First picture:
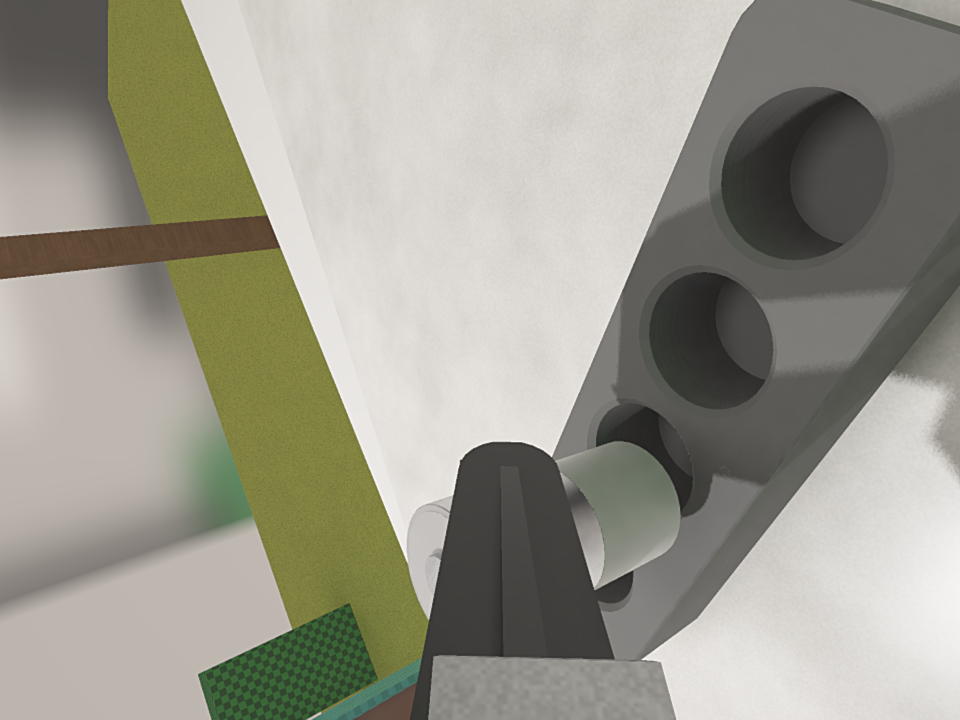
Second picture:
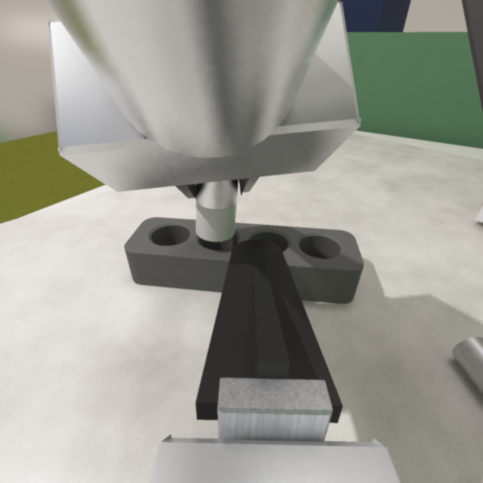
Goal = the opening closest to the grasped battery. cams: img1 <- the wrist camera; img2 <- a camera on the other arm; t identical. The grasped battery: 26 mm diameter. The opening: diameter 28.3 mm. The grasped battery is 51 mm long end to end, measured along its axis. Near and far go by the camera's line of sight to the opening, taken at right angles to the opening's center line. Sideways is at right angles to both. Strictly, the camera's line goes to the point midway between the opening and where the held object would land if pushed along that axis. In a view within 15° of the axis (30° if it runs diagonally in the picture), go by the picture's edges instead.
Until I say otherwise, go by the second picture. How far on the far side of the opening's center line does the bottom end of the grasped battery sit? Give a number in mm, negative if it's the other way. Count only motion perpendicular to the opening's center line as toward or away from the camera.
-6.5
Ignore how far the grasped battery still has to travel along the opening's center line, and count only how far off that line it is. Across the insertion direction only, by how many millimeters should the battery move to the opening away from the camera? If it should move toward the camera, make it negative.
+6.5 mm
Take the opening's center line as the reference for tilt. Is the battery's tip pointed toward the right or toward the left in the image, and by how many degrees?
Toward the left, 4°
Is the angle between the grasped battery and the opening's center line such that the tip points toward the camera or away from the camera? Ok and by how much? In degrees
0°
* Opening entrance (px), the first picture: (636, 463)
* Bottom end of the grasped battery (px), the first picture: (630, 499)
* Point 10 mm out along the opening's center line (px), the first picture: (607, 476)
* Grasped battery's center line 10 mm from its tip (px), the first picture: (600, 512)
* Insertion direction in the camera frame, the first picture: [0.79, -0.21, 0.58]
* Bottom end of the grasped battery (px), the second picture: (215, 231)
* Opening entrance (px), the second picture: (218, 237)
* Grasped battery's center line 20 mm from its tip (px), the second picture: (216, 204)
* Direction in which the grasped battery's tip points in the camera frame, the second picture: [-0.08, 0.83, 0.55]
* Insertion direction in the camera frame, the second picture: [-0.01, 0.83, 0.56]
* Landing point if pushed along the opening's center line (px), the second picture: (215, 242)
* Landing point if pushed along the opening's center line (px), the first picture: (656, 485)
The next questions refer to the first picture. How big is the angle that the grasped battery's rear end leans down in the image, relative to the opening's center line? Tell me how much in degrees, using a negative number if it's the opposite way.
-3
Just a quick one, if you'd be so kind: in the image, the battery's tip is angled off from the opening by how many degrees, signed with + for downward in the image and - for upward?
+3°
